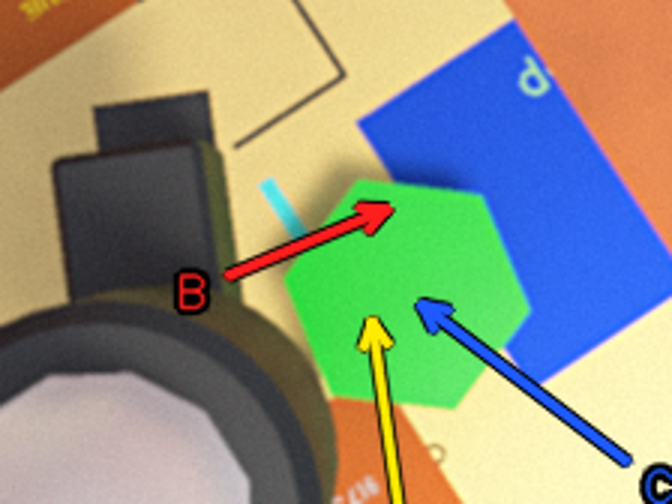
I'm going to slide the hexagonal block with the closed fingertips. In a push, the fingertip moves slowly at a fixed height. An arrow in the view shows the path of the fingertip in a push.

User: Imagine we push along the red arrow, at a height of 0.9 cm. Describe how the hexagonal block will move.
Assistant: It slides, and turns clockwise by about 35° (seen from above).
